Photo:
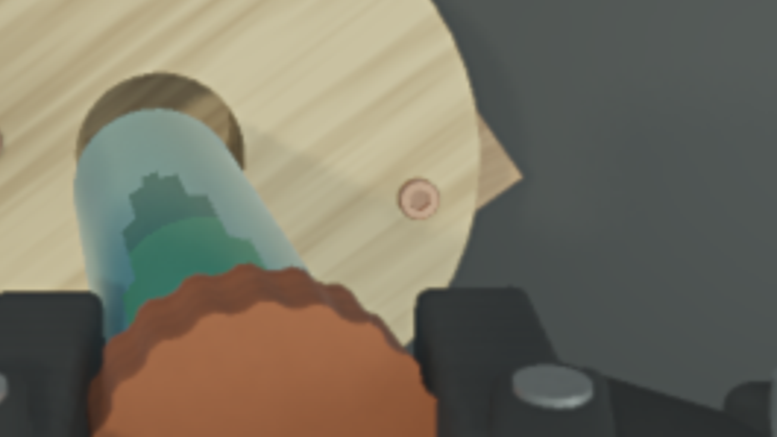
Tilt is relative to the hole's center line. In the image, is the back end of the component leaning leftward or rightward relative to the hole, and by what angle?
Rightward, 5°
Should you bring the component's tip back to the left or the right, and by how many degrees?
The right, 5°
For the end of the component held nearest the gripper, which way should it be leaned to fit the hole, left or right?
left
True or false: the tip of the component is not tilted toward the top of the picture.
False
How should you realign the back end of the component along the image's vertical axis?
Tilt it up
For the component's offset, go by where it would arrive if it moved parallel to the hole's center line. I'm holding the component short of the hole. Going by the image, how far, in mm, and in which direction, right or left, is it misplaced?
1.0 mm, left
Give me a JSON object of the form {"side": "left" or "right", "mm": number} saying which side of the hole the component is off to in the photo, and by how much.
{"side": "left", "mm": 1.0}
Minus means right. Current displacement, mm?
1.0 mm
